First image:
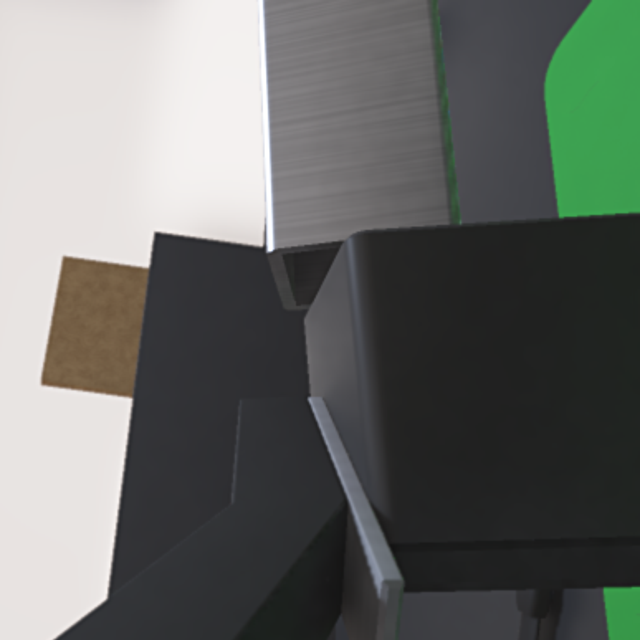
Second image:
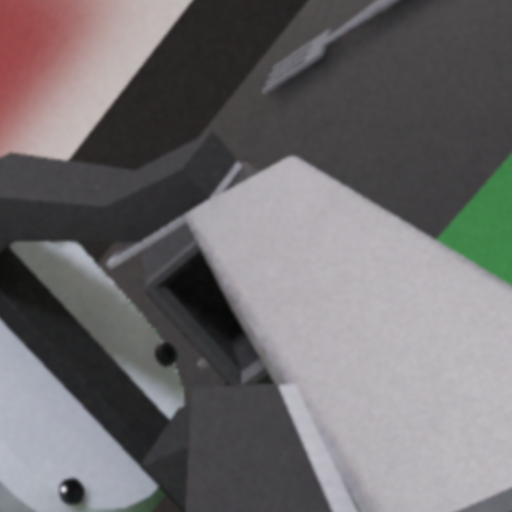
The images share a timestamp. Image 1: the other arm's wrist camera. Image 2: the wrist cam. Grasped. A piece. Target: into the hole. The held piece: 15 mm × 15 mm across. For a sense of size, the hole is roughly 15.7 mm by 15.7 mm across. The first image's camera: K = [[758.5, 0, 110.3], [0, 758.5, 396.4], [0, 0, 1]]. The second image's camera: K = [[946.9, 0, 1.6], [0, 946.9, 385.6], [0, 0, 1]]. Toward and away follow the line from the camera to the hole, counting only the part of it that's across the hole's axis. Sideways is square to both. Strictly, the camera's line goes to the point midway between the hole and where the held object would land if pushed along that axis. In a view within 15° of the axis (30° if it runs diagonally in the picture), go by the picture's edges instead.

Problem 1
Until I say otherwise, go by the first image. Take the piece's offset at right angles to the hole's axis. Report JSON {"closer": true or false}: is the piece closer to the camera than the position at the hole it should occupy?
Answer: {"closer": false}
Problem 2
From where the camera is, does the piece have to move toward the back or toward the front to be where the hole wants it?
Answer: front
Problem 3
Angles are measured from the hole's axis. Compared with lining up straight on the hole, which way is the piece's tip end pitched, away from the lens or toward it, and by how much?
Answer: Toward the lens, 3°
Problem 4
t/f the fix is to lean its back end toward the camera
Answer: true
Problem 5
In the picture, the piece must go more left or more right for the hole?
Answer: More right
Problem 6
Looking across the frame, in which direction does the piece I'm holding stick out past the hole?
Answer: To the left.
